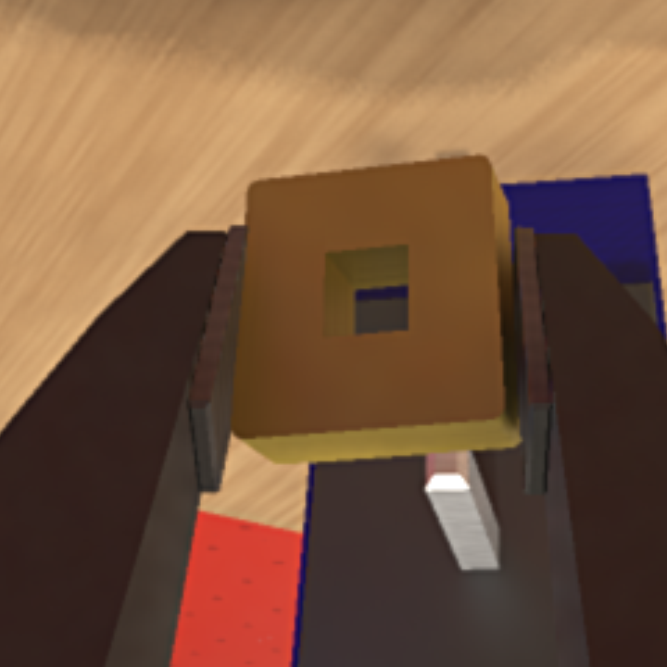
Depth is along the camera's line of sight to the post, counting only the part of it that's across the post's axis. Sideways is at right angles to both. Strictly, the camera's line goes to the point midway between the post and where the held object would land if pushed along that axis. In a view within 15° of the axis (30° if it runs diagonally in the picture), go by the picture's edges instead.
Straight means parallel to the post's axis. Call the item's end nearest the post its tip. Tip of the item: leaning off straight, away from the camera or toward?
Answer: Away
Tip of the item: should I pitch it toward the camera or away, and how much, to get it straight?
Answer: Toward, 7.6°
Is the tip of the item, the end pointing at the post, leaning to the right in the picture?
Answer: Yes
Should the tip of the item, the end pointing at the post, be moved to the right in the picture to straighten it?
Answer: No
